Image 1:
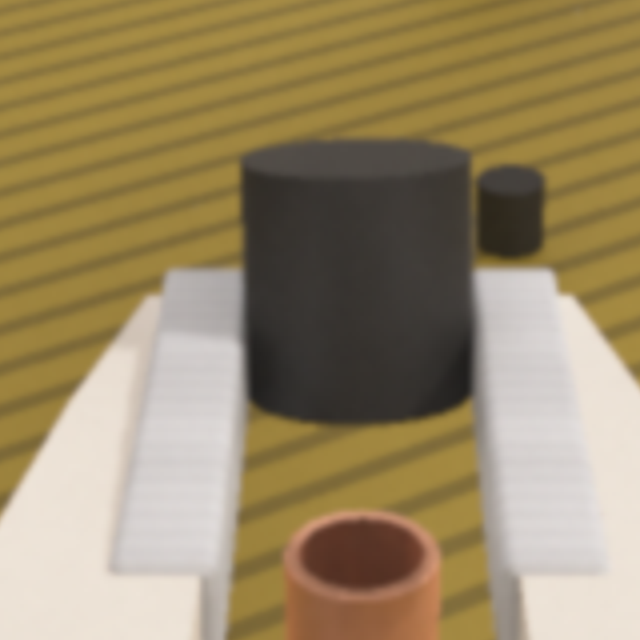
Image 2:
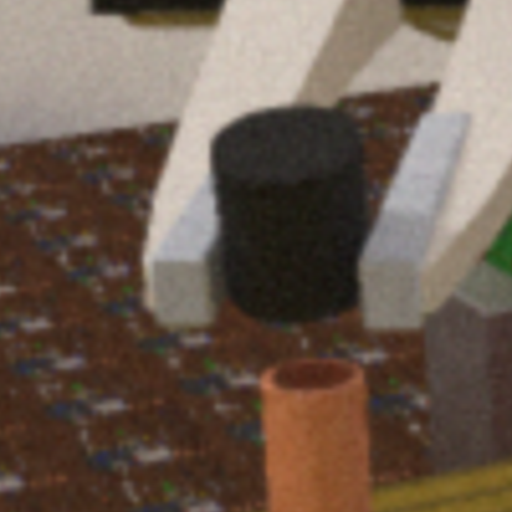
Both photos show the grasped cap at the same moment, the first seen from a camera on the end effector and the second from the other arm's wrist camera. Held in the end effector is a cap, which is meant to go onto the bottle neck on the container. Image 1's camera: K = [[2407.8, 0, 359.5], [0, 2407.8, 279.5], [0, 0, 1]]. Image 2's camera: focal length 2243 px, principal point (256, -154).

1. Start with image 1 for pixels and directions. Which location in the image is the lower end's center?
(360, 395)
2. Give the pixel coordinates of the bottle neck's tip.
(361, 552)
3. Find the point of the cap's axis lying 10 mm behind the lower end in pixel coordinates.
(357, 251)
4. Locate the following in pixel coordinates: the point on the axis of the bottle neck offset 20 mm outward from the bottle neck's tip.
(359, 296)
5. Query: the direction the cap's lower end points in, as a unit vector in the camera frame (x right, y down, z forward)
[0.02, 0.97, 0.22]
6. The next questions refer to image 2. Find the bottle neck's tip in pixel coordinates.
(312, 375)
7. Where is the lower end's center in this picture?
(301, 283)
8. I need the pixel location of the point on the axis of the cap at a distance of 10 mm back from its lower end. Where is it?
(291, 198)
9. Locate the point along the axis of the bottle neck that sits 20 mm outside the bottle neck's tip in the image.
(302, 187)
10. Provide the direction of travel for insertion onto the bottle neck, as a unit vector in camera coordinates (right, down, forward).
[0.06, 0.99, 0.11]
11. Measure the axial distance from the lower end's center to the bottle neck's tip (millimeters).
10.8
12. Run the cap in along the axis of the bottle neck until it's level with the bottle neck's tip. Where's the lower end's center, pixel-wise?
(307, 385)
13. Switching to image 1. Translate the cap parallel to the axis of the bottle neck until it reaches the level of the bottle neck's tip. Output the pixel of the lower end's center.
(361, 528)
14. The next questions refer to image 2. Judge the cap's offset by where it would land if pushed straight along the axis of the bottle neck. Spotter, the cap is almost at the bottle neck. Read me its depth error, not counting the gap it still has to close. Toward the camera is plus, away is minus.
+2.8 mm
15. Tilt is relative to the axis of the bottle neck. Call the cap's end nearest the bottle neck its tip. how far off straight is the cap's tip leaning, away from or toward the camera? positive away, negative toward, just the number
+15.2°
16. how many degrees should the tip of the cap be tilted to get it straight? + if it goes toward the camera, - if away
+15.2°
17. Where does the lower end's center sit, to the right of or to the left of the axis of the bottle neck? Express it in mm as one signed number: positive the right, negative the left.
-0.6
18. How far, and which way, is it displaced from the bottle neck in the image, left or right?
0.6 mm left
